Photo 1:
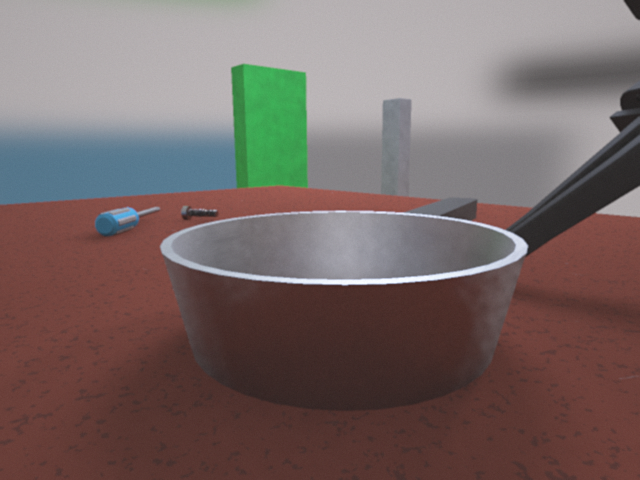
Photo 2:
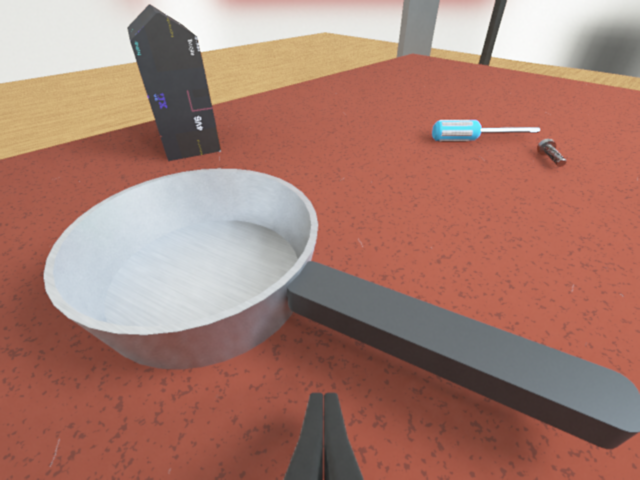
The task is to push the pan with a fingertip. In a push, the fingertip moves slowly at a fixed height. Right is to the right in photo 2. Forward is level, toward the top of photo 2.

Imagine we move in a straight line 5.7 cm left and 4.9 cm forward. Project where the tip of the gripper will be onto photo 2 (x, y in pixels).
(208, 310)

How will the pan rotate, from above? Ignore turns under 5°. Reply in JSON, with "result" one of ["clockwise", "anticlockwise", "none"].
{"result": "clockwise"}

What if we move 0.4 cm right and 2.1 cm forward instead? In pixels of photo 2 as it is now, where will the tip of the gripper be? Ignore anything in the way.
(332, 362)

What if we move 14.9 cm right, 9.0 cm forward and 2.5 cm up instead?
(596, 220)
